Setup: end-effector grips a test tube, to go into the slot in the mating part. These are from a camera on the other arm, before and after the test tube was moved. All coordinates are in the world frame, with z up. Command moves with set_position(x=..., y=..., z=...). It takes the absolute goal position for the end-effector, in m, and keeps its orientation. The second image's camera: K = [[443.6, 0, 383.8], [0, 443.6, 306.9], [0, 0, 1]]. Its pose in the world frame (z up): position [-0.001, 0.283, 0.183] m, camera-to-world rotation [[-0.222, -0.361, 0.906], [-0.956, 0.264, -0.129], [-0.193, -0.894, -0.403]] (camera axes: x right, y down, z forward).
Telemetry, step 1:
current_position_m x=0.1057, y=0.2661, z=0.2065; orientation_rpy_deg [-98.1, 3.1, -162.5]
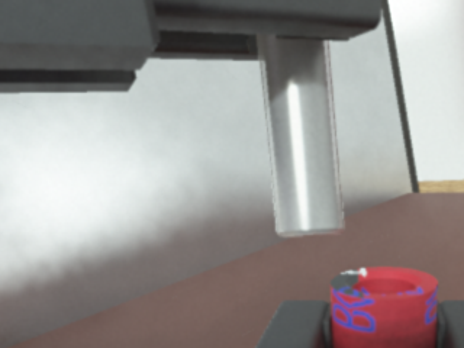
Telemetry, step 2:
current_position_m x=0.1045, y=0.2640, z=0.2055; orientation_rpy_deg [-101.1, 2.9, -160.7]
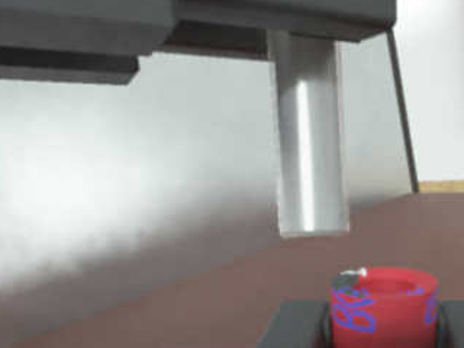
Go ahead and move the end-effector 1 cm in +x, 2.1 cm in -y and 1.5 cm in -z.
set_position(x=0.1145, y=0.2430, z=0.1905)
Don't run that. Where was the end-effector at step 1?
x=0.1057, y=0.2661, z=0.2065
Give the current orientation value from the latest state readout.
[-101.1, 2.9, -160.7]
